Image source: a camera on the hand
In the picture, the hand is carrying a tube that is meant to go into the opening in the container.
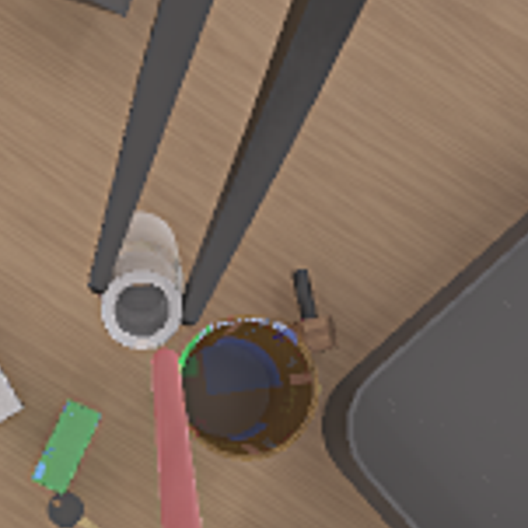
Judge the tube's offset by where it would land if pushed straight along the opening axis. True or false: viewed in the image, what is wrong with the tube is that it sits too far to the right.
True
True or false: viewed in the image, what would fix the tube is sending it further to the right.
False
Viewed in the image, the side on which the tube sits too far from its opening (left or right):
Right
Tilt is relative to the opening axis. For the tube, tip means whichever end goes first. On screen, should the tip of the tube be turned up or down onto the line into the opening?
down
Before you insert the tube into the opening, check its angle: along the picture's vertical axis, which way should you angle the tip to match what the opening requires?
Down
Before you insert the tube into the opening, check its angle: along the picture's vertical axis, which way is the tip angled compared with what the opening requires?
Up
